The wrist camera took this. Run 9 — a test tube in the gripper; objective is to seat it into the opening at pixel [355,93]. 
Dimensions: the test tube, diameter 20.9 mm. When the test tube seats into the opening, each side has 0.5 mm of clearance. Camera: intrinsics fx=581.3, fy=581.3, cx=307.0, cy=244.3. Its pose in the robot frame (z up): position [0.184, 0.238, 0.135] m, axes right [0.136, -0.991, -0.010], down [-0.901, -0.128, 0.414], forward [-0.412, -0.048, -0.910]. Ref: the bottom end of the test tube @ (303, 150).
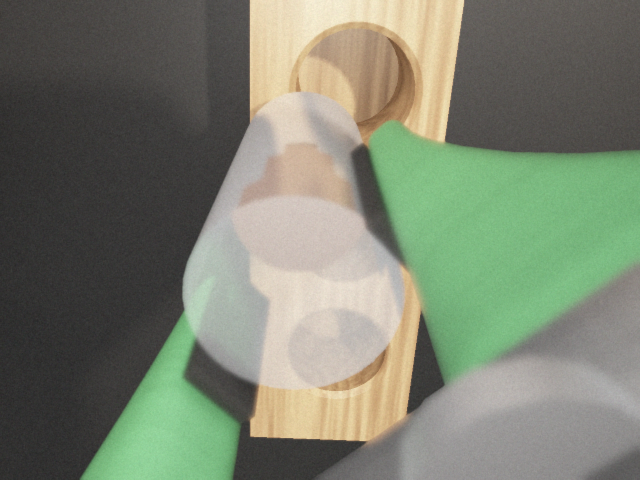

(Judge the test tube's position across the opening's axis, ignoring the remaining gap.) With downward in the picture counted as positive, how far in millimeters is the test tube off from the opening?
+8.9 mm

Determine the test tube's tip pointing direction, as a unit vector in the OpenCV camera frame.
[0.01, -0.41, 0.91]

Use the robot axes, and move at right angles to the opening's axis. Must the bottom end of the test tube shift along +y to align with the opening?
no

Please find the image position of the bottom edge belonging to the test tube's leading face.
(303, 200)

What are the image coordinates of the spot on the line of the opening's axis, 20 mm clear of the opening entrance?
(364, 116)

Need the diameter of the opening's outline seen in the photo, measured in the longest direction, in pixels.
124

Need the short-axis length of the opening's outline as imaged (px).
119

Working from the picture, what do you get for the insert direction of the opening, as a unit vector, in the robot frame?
[0.00, 0.00, -1.00]

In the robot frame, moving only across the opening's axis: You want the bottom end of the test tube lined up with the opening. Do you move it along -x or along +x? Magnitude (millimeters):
10.1 mm +x

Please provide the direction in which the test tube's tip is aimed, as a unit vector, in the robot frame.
[0.00, 0.00, -1.00]

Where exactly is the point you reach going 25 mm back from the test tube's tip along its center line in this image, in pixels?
(300, 199)

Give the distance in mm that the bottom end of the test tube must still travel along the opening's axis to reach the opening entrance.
Unclear from nearly end-on: about 0 to 9 mm. A side view would settle it.

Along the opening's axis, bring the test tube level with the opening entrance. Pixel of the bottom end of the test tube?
(303, 141)
